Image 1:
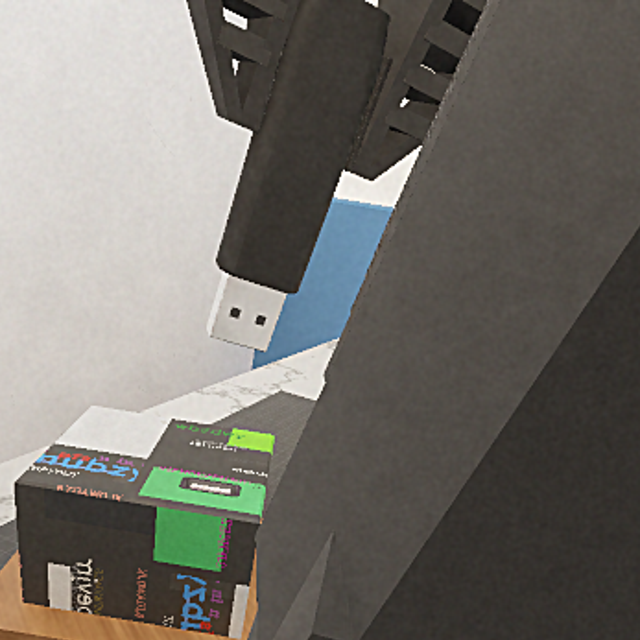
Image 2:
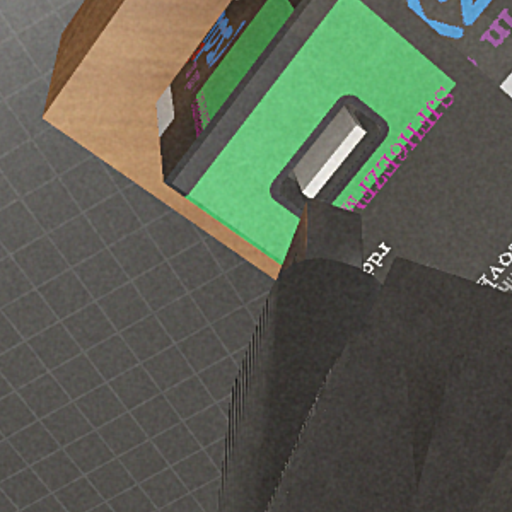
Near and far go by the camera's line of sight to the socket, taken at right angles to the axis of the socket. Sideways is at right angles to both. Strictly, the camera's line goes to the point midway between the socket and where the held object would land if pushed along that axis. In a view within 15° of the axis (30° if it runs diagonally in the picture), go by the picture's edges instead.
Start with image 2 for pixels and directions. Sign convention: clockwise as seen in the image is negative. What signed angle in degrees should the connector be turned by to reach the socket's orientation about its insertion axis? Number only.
-20

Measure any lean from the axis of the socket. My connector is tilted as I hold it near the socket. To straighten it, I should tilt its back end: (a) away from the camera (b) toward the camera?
b

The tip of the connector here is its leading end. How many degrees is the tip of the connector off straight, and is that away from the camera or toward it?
4°, toward the camera

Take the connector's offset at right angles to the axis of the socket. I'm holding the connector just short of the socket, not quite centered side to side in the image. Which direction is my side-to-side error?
Leftward.

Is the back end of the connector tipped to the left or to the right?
left

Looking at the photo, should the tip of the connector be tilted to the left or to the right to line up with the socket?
To the left.

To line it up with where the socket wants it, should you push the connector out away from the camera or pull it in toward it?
Push out

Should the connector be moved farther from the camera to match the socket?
Yes

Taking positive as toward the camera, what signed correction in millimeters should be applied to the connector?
-5 mm
